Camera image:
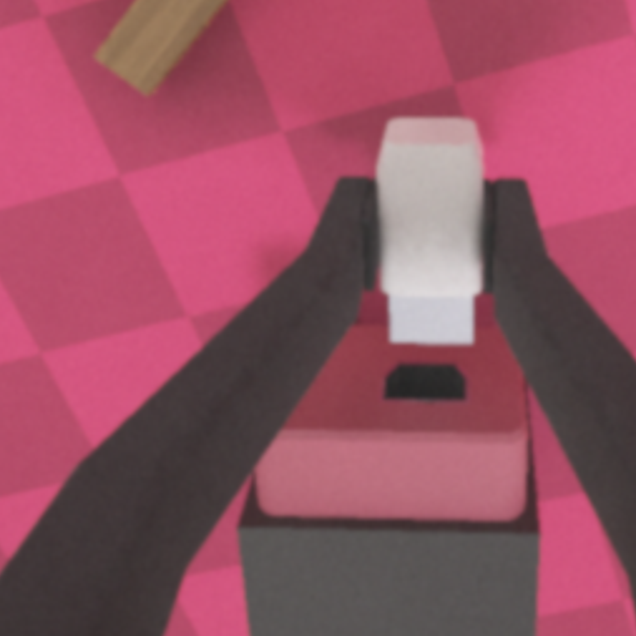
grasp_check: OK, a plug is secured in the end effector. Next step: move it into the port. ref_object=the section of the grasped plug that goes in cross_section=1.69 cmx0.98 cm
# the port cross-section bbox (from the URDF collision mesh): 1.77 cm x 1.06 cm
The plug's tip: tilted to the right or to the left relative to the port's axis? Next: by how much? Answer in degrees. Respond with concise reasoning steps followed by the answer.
Tip at [432, 327]
30 mm back along its center line: [431, 204]
If it were straight, that would be at [431, 204]
The difference has a component of 0.1 px to the left
At about 4.93 px/mm, that's 0.1 / 4.93 = 0.0 mm
Its back end leans asin(0.0 / 30) = 0° that way
Answer: 0°
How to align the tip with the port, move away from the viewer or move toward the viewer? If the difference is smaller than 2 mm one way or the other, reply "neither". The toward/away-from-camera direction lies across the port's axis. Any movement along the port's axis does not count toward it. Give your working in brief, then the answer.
Tip at [432, 327], port at [425, 381]
Gap along the axis ≈ 11.7 mm
Pushed straight in, it lands at [433, 371]
Its miss has a component of 9.4 px away from the viewer
Scale that way ≈ 3.44 px/mm
Offset = 9.4 / 3.44 = 2.7 mm
Answer: toward
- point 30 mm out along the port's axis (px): [424, 262]
